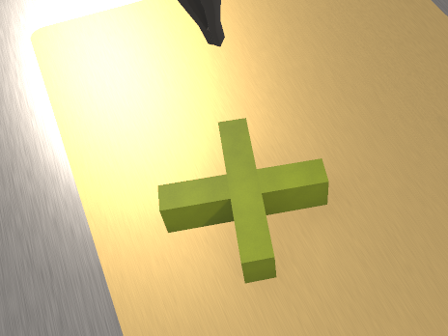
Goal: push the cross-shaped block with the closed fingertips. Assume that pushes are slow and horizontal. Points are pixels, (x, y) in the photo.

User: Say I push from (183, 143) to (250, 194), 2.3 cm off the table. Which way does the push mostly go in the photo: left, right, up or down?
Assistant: right

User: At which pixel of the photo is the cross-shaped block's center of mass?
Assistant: (245, 195)

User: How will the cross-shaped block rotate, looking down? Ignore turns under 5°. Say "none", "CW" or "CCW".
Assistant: none
